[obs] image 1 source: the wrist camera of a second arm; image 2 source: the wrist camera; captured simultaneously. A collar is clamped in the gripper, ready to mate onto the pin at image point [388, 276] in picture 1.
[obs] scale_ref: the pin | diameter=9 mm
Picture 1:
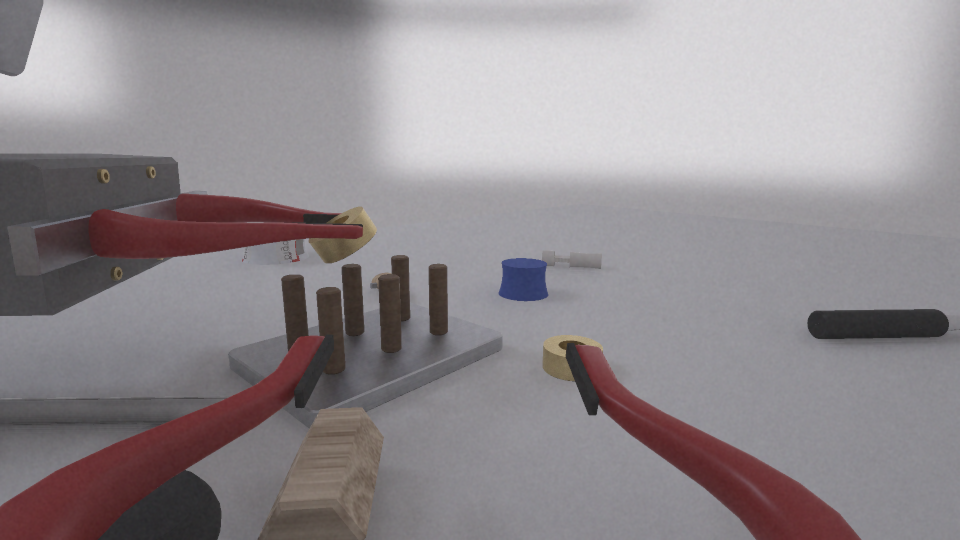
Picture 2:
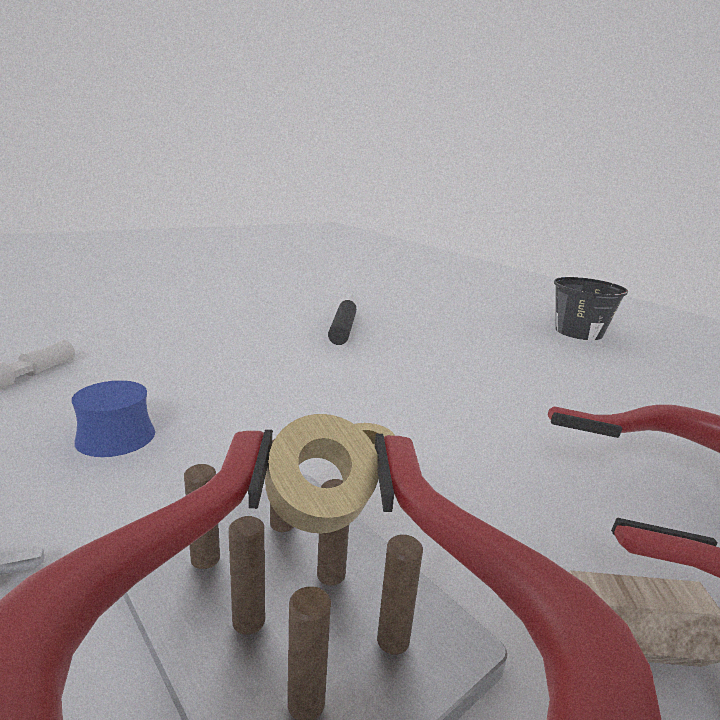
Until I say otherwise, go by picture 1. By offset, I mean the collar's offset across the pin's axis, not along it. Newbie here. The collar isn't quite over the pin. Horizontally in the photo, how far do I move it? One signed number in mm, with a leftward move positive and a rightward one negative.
-15 mm
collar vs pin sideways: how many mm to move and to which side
15 mm, right
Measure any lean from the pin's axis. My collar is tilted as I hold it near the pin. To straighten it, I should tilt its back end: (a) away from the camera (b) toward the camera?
a
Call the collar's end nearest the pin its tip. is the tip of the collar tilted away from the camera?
yes
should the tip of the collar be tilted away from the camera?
no
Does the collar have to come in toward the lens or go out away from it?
in
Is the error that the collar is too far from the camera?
Yes
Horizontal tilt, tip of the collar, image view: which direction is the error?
Right
